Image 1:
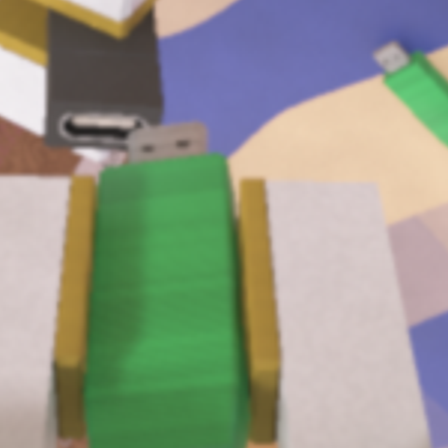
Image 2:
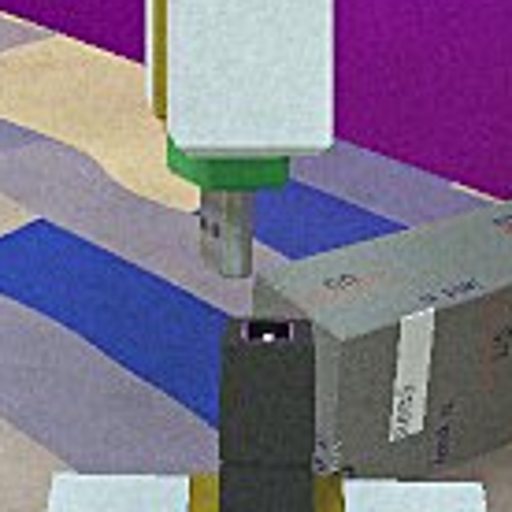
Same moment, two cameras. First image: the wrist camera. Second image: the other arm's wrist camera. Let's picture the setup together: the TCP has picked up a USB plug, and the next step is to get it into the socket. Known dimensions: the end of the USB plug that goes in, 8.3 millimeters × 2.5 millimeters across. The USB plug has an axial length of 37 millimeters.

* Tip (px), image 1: [167, 132]
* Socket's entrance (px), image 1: [103, 127]
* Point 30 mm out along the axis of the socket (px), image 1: [111, 374]
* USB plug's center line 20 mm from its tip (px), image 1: [167, 289]
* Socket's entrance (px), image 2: [267, 330]
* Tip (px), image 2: [225, 268]
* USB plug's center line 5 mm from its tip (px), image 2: [225, 205]
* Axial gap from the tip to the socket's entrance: 3.7 mm
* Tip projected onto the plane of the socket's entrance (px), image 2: [225, 316]
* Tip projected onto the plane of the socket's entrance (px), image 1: [165, 107]
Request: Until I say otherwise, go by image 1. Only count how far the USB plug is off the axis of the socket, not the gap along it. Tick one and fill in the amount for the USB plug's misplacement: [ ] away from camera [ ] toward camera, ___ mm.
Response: Toward camera, 2.2 mm
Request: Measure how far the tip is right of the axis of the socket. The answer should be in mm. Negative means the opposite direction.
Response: 6.8
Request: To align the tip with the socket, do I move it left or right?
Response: Left
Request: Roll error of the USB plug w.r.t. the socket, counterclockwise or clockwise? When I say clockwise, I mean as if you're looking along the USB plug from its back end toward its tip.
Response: Counterclockwise
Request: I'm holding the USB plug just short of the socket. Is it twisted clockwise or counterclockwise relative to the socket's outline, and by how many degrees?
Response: Counterclockwise, 19 degrees.
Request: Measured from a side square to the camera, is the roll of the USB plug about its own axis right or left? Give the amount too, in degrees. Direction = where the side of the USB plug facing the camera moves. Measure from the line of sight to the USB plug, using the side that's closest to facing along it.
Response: 11 deg left
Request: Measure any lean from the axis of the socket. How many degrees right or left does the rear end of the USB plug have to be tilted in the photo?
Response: 4° right.
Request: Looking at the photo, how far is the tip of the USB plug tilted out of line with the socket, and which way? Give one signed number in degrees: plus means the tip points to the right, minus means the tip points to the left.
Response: 4°
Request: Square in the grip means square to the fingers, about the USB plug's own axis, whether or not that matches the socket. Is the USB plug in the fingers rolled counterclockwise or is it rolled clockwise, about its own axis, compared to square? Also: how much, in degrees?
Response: 11 deg counterclockwise
